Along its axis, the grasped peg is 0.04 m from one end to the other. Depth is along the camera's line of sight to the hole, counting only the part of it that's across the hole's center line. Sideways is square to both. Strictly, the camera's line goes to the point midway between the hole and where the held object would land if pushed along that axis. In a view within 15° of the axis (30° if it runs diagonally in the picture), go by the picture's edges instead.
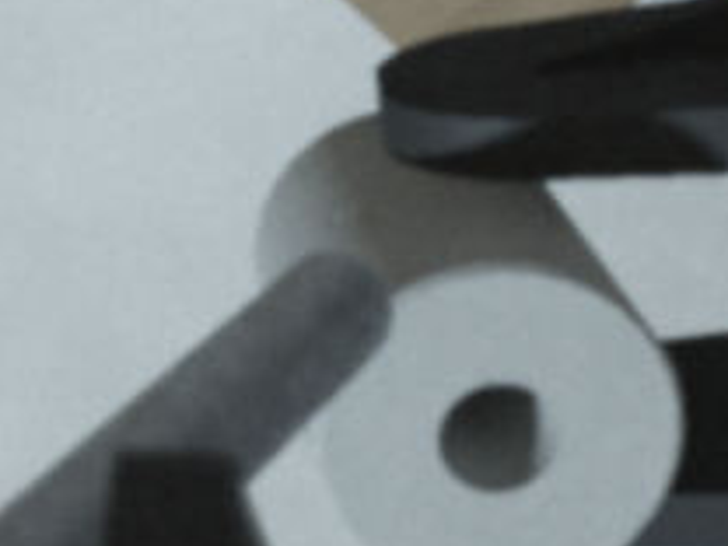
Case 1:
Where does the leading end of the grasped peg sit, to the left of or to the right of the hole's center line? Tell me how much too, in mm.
4 mm left

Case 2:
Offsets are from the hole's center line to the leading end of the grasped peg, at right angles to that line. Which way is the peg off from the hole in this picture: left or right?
left

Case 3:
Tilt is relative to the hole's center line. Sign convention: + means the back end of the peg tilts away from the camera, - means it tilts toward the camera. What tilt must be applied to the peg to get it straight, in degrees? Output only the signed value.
+15

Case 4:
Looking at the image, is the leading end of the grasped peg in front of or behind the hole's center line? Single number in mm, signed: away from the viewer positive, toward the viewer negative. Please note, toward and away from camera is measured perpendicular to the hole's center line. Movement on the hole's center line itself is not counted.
-11

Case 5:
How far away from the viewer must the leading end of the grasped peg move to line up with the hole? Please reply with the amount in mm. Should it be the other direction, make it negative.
11

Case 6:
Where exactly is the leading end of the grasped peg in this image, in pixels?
(335, 308)

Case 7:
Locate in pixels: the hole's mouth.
(498, 438)

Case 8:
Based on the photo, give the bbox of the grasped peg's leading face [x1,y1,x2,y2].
[279, 250, 392, 365]

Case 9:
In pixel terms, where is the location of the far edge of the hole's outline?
(520, 488)

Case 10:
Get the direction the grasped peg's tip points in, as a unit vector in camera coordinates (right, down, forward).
[0.49, -0.20, 0.85]

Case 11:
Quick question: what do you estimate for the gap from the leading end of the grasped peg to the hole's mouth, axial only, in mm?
3

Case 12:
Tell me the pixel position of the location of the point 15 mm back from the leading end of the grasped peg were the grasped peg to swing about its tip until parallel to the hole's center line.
(394, 464)
